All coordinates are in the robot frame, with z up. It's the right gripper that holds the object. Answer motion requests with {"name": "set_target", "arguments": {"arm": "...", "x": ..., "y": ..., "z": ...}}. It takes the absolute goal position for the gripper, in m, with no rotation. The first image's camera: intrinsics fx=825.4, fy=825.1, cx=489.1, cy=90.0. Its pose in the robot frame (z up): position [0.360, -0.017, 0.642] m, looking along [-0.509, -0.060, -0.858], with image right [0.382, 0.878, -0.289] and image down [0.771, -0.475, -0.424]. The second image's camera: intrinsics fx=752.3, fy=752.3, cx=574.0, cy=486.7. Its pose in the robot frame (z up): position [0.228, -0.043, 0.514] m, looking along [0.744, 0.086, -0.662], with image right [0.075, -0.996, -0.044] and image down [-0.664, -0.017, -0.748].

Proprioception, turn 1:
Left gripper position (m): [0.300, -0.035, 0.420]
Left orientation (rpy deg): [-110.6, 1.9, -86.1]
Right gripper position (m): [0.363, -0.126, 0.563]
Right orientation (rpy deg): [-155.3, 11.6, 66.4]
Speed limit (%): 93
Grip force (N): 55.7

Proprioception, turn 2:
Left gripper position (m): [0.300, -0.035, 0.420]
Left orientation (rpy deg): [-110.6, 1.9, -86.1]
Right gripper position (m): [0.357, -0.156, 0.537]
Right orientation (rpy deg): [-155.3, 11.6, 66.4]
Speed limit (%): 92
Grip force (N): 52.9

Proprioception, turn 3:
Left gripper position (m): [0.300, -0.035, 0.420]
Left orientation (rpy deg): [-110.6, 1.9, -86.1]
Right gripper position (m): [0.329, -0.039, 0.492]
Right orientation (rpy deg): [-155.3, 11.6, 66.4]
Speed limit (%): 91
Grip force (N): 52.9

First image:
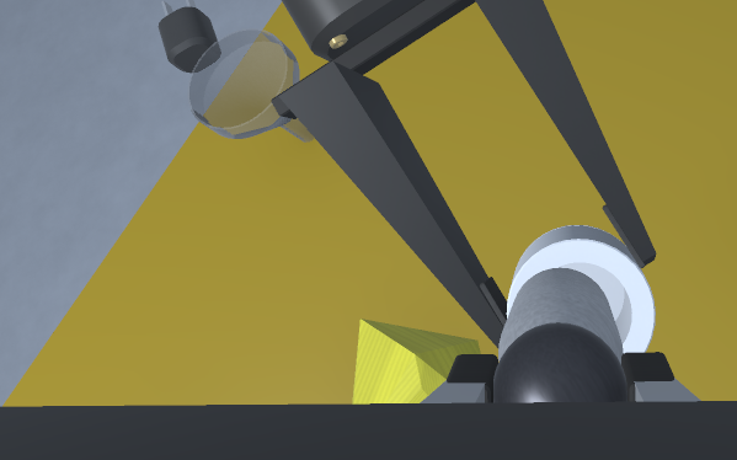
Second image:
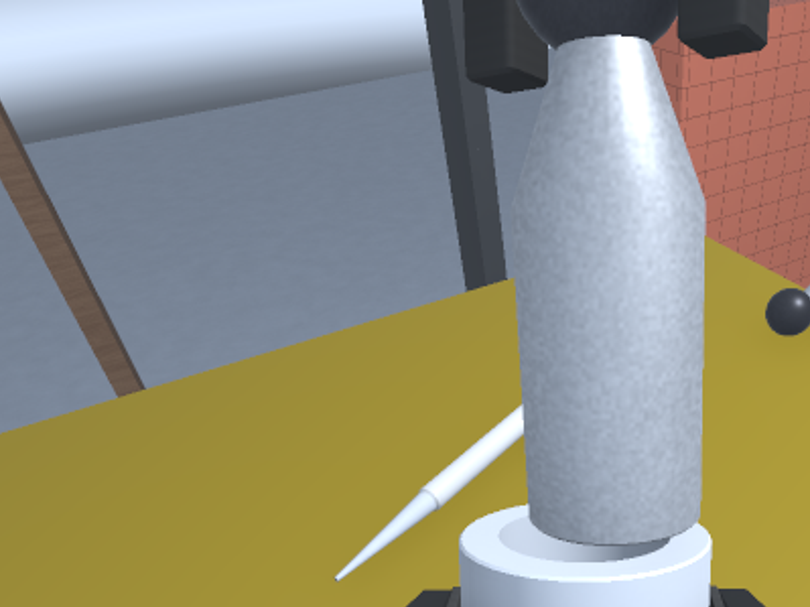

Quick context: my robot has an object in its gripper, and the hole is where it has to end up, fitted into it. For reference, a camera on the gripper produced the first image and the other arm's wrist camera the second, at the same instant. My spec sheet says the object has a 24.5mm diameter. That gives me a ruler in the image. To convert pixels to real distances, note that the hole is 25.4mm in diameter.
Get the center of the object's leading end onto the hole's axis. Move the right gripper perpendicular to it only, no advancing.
{"name": "set_target", "arguments": {"arm": "right", "x": 0.331, "y": -0.035, "z": 0.491}}
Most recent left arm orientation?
[-110.6, 1.9, -86.1]
